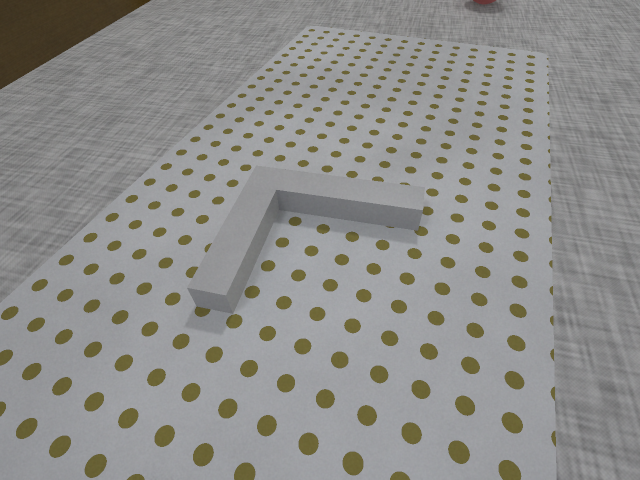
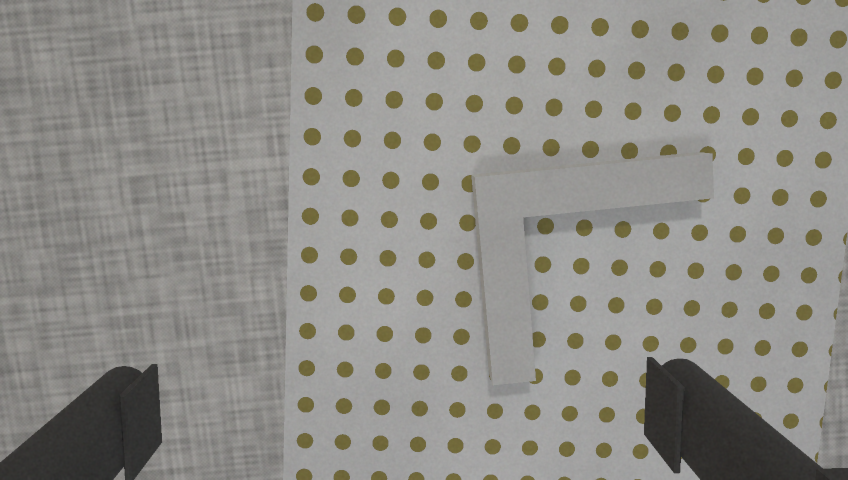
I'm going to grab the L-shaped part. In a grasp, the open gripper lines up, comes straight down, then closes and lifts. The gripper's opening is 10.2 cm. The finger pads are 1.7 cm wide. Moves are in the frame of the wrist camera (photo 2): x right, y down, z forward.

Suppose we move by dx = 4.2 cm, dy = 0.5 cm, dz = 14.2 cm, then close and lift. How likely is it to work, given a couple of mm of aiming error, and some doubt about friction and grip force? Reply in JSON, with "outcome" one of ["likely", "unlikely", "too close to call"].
{"outcome": "too close to call"}

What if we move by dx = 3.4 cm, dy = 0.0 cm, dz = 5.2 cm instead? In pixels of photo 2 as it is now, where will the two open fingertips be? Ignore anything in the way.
[348, 363] and [713, 357]

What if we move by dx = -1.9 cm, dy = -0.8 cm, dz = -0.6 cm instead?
[53, 369] and [559, 362]

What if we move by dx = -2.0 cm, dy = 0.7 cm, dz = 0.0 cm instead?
[65, 437] and [551, 429]

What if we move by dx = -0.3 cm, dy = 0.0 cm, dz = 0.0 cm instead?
[144, 403] and [628, 395]
